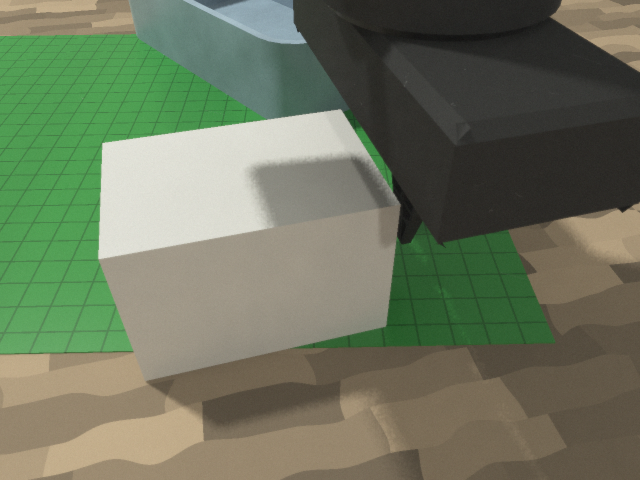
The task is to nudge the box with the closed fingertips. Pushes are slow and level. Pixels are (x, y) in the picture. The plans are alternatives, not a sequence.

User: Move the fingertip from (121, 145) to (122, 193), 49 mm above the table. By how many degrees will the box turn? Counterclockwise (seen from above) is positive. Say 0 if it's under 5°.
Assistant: 17

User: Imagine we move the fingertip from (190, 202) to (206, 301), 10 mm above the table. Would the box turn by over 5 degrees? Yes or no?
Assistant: Yes

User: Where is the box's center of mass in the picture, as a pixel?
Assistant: (248, 237)

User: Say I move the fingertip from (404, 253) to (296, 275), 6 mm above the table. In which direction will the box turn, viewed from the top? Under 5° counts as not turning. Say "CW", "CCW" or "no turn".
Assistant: no turn

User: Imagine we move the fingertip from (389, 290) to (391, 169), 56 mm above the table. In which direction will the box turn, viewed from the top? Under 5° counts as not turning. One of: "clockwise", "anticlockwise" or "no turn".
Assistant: anticlockwise

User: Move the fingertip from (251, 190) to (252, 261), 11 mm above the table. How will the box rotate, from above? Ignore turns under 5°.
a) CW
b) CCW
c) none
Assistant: c

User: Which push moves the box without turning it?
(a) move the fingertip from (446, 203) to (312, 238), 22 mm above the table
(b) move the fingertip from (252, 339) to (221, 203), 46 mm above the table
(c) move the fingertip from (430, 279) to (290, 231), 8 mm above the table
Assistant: (a)

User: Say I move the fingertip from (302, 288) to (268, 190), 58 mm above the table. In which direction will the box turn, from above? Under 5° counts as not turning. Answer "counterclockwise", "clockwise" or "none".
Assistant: counterclockwise
